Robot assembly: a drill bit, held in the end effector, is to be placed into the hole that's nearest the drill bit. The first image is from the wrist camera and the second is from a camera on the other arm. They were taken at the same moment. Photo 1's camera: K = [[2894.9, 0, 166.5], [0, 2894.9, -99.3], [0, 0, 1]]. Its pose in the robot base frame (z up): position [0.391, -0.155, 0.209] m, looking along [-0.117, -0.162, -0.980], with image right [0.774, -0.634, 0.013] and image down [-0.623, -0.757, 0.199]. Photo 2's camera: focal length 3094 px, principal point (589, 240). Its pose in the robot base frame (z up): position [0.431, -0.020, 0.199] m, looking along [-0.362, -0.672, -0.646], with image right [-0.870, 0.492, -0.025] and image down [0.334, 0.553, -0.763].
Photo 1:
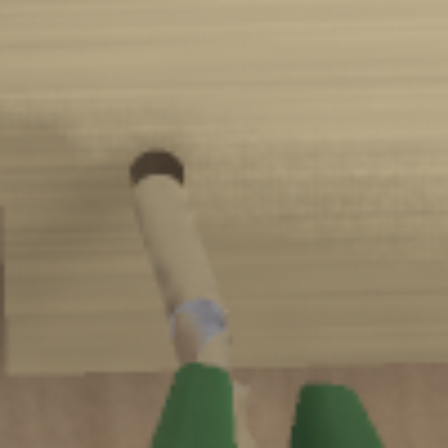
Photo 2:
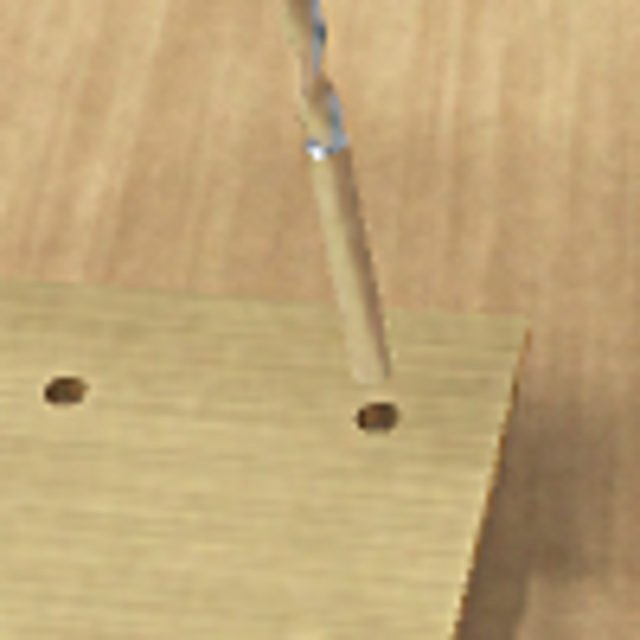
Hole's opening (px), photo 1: (156, 176)
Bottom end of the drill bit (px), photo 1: (157, 198)
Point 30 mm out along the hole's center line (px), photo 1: (161, 323)
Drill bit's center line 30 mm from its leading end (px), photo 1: (208, 357)
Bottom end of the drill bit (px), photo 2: (374, 374)
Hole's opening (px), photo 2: (378, 417)
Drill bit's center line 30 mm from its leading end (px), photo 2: (316, 93)
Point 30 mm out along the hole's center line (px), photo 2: (353, 147)
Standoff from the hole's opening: 5.2 mm
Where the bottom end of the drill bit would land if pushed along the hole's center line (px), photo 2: (378, 418)
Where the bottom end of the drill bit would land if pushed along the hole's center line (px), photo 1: (156, 175)

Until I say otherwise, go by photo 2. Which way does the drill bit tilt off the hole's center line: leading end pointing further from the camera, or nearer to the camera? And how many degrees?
Nearer, 2°

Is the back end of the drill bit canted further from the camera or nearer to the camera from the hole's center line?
Further

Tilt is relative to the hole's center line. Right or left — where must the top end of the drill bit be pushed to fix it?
It must be pushed to the right.

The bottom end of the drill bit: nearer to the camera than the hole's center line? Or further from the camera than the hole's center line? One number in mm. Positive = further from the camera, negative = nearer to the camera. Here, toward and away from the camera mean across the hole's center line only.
-0.1

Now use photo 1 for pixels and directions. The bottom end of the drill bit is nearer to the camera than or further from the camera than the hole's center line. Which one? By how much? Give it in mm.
Nearer, 0.1 mm

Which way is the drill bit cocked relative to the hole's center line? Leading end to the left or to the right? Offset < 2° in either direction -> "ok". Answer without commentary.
Left

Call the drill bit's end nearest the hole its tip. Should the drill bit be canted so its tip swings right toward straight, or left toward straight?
Right
